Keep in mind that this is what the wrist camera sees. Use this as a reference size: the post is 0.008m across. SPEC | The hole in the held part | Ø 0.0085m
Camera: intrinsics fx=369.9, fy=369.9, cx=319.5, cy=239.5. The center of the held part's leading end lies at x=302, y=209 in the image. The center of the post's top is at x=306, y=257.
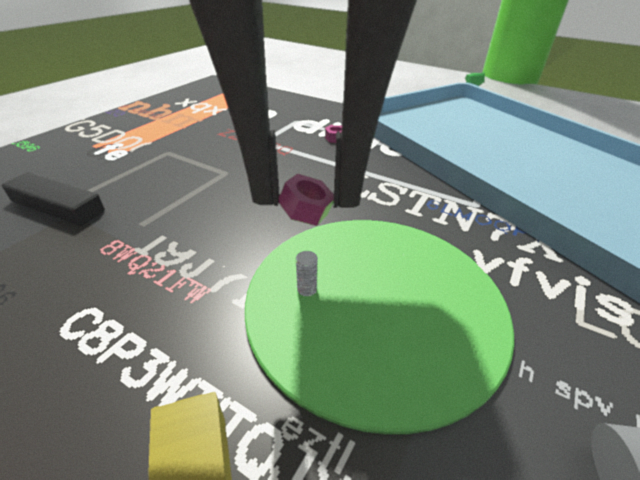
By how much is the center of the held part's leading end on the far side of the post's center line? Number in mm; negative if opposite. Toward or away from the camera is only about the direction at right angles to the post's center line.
-9.8

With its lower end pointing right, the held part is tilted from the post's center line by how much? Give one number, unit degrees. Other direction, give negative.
-21
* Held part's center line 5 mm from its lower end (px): x=308, y=195
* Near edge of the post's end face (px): x=306, y=264
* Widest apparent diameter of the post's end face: 22 px
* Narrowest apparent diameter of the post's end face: 15 px
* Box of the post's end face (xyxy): [295, 250, 317, 264]
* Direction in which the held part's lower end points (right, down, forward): [-0.37, 0.71, 0.60]
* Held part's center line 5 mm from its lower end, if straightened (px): x=302, y=193
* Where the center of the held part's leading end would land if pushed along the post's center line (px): x=304, y=277
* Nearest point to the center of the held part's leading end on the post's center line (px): x=305, y=190
